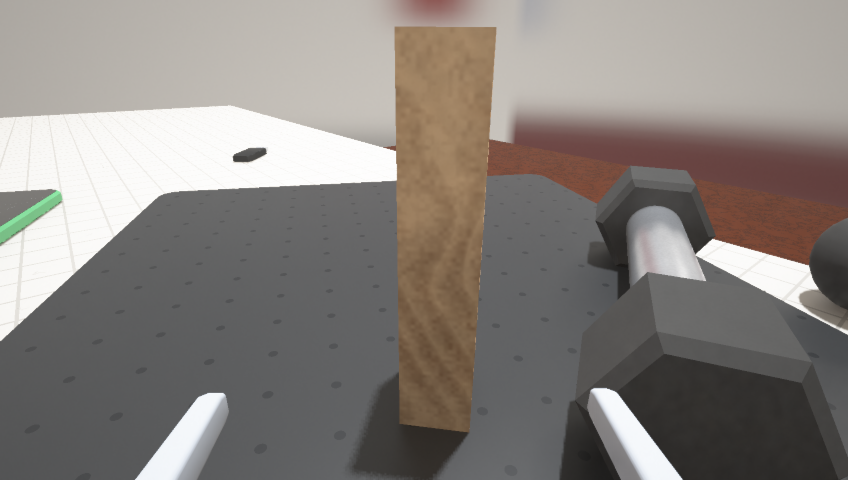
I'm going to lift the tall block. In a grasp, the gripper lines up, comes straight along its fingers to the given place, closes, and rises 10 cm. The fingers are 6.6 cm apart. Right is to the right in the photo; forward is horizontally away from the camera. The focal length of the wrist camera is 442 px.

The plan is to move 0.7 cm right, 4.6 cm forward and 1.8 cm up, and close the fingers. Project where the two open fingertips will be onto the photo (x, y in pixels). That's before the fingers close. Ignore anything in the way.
(315, 223) and (564, 223)

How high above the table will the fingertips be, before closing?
5.7 cm

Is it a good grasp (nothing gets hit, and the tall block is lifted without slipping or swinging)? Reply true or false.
true

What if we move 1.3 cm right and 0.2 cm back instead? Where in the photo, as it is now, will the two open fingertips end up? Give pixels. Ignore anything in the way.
(295, 414) and (664, 409)

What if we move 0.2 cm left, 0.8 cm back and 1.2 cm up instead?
(181, 381) and (607, 376)

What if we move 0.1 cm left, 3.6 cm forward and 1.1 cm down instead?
(287, 337) and (535, 335)
